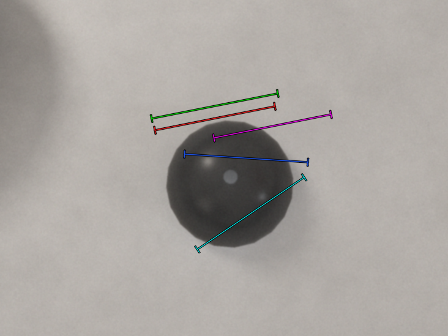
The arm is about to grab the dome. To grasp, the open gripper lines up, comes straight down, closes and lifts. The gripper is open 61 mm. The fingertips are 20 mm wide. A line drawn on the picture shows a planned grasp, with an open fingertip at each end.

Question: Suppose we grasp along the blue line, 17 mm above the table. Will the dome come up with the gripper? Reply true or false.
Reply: false
